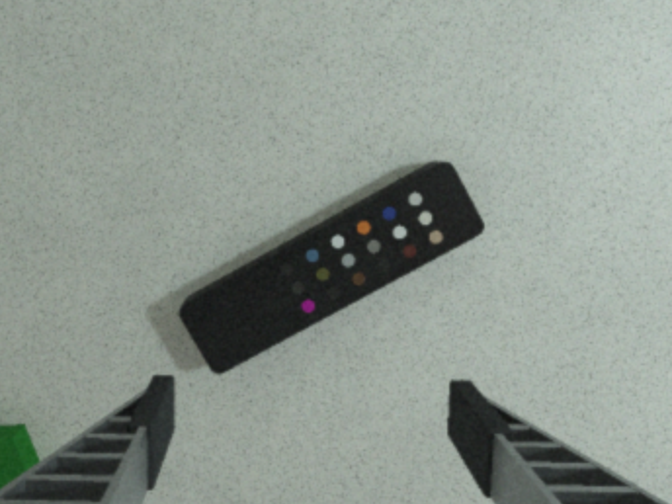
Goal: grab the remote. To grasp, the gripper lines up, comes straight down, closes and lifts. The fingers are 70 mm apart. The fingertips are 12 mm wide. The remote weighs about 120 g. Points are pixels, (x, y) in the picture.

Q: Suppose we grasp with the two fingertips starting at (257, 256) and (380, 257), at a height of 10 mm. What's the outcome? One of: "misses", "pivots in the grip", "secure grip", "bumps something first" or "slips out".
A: bumps something first
